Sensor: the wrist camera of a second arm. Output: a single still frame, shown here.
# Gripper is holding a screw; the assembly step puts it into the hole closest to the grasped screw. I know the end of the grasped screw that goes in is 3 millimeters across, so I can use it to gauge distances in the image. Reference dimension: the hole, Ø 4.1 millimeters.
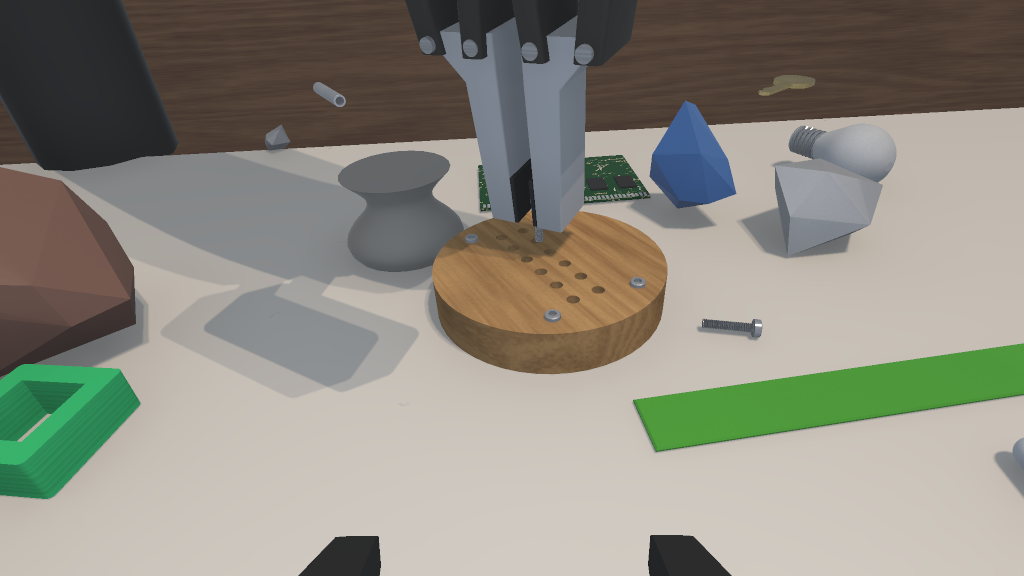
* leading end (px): (539, 240)
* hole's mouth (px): (536, 240)
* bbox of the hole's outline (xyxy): [530, 238, 541, 243]
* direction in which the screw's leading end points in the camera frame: [0.05, 0.83, 0.55]
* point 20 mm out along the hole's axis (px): (534, 189)
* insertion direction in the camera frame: [0.05, 0.83, 0.55]
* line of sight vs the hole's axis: 61°
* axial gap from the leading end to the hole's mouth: 0.1 mm
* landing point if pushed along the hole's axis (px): (539, 240)

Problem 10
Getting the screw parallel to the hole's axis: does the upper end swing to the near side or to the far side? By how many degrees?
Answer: Unclear from this view: probably between 26° to the near side and 7° to the far side. I'd look again from closer, or from another side.

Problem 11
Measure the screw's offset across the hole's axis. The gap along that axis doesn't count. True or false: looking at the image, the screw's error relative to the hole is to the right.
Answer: True

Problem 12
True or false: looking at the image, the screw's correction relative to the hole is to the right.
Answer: False
